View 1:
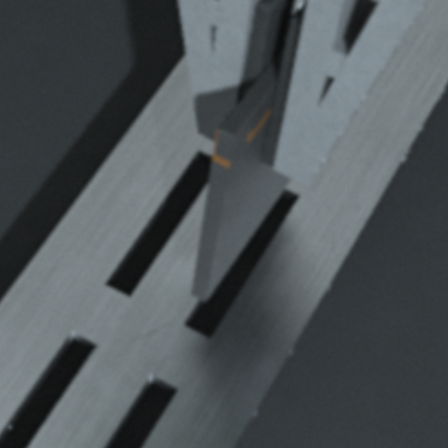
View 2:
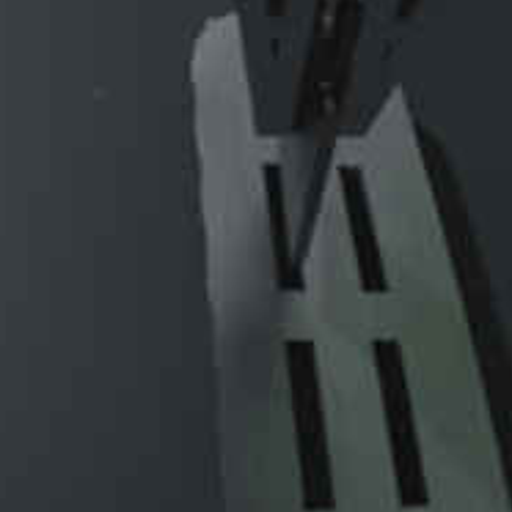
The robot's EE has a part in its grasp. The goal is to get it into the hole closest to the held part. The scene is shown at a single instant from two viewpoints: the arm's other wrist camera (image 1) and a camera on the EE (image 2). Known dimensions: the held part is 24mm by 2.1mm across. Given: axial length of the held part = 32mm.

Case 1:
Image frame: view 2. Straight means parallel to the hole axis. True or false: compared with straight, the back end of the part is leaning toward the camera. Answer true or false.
true
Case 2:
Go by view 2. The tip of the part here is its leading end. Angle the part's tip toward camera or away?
toward
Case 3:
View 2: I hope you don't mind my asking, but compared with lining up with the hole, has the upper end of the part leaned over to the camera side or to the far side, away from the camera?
Camera side
